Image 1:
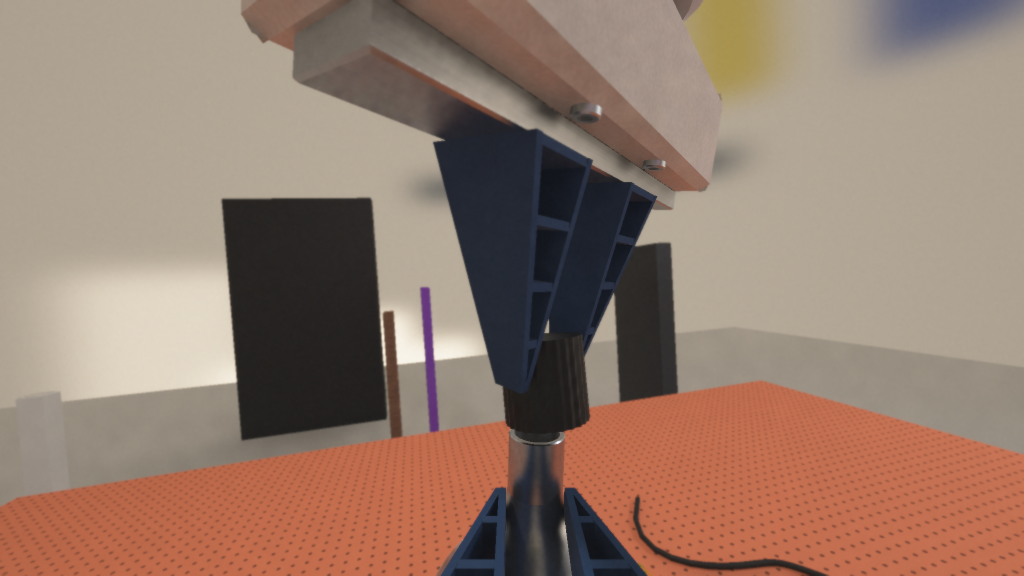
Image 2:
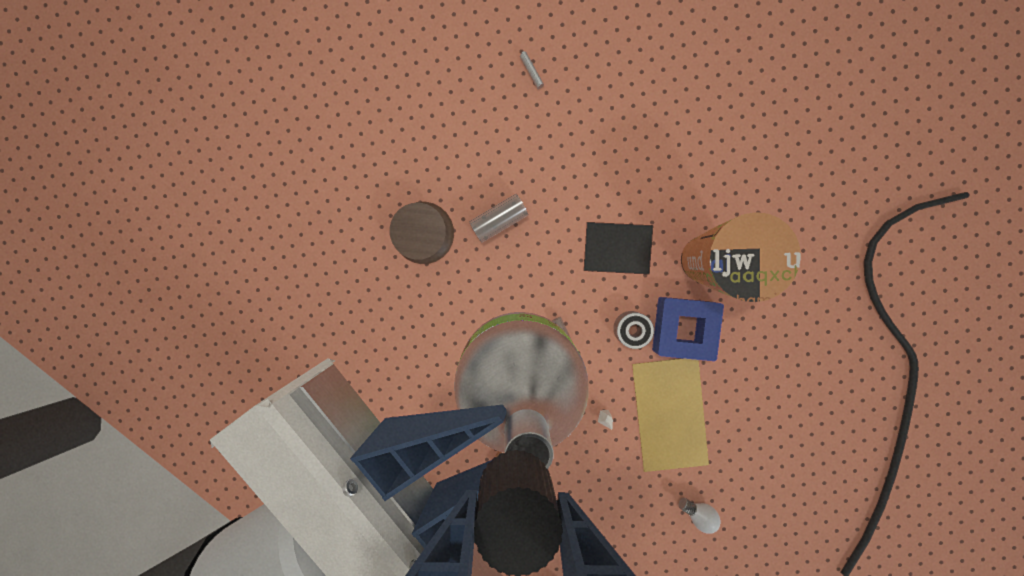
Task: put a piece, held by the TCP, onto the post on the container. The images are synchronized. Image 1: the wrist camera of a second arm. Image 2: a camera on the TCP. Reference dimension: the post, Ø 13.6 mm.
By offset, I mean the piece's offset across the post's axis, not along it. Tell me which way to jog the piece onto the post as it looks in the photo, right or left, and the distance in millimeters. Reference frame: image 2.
Right, 4.2 millimeters
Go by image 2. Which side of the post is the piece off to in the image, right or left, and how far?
Left, 4.2 mm
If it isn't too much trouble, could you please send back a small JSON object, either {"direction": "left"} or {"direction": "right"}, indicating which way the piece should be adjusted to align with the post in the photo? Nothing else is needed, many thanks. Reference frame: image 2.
{"direction": "right"}
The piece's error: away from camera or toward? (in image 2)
Away from the camera.
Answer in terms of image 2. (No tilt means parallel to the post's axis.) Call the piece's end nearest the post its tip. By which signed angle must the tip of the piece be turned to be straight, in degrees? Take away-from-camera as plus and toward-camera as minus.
-8.3°
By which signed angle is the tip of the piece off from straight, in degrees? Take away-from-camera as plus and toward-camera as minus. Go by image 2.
+8.3°
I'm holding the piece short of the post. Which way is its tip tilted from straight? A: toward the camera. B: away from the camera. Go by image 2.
B
